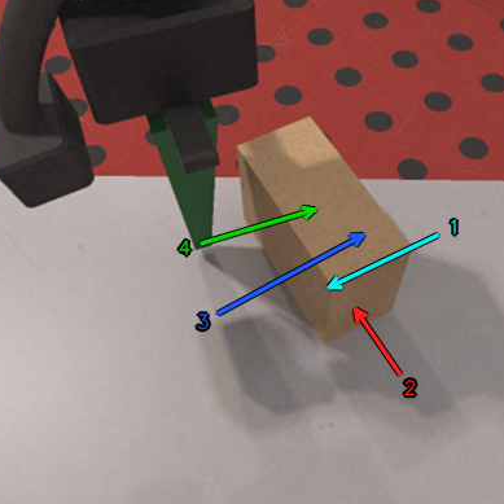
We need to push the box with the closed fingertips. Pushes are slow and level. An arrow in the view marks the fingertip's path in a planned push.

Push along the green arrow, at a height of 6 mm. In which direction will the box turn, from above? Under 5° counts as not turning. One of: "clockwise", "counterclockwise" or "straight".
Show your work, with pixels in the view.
The push goes from (201, 243) to (314, 209).
In the view, it goes mostly right.
The center of mass is at (317, 231). Projected to the push's height, it's at (315, 256).
The push's line passes above the center of mass.
Pushing right, above the center of mass, turns it clockwise.
Answer: clockwise
